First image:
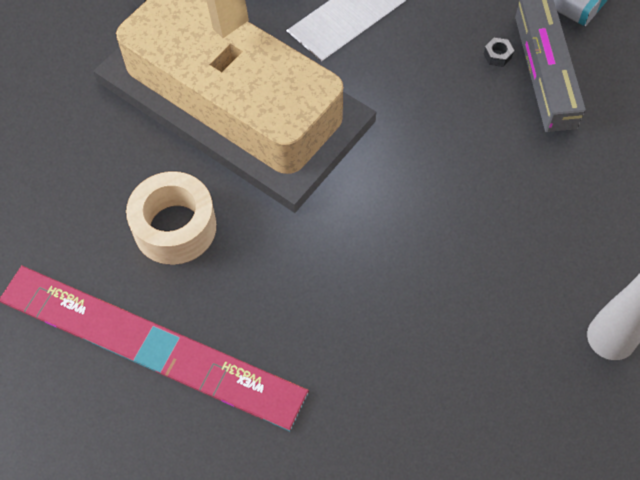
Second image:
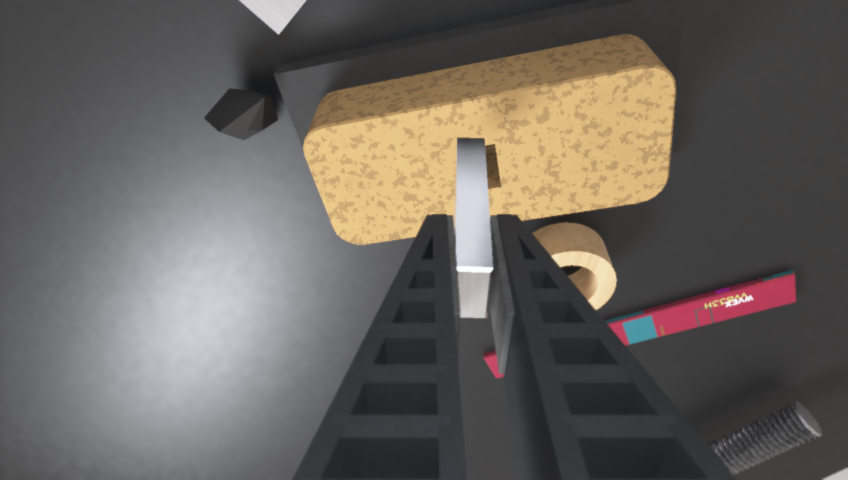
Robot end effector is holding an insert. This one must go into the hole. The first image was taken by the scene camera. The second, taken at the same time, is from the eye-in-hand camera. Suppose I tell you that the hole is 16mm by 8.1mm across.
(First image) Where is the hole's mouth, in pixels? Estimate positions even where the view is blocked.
[226, 58]

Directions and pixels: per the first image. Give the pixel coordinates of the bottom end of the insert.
[231, 25]

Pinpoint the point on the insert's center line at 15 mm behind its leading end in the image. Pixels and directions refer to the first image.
[226, 4]

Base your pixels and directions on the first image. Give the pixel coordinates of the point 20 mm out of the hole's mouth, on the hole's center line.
[221, 30]

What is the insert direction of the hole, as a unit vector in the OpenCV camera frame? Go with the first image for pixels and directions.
[0.01, 0.46, 0.89]

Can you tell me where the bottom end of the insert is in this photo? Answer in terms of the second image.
[469, 160]

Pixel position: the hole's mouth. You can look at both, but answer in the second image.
[485, 168]

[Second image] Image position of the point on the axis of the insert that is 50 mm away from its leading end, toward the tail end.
[471, 284]

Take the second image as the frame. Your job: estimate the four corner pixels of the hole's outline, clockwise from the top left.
[468, 148], [495, 143], [501, 186], [476, 190]

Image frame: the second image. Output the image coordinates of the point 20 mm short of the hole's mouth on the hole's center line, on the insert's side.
[490, 204]

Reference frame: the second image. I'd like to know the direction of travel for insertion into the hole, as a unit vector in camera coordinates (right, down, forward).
[0.02, -0.63, 0.78]

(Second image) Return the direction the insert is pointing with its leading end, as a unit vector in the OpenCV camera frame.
[0.05, -0.66, 0.75]

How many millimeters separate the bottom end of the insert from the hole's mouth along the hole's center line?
10.7 mm

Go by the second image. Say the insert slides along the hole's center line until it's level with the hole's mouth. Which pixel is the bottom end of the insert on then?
[467, 142]

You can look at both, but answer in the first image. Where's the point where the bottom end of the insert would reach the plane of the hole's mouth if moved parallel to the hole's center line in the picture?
[233, 40]

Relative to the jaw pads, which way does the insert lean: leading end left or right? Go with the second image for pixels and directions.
right

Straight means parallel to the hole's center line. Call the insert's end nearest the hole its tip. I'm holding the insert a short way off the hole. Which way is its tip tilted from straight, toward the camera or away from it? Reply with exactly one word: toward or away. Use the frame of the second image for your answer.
toward

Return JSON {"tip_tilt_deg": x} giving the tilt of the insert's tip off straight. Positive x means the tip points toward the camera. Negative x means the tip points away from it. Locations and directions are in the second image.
{"tip_tilt_deg": 2}

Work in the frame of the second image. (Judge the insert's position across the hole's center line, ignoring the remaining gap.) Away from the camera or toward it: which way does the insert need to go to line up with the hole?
away

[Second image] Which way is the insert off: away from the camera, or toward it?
toward

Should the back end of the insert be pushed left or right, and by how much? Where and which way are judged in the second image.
Right, 2°

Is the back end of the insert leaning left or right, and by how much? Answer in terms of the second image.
Left, 2°

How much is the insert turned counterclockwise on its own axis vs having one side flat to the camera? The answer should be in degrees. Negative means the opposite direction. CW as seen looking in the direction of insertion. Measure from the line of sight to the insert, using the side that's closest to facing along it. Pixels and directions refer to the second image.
-4

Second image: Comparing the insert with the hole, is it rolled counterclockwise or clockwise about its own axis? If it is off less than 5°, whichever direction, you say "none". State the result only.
clockwise

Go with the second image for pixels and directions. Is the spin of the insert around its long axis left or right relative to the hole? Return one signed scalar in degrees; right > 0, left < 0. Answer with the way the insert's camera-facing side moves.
12

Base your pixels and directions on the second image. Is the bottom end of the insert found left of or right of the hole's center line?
left

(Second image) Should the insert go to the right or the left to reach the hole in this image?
The right

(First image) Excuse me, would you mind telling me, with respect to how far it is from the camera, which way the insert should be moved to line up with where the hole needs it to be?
Nearer the camera

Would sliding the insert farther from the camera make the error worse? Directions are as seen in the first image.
Yes
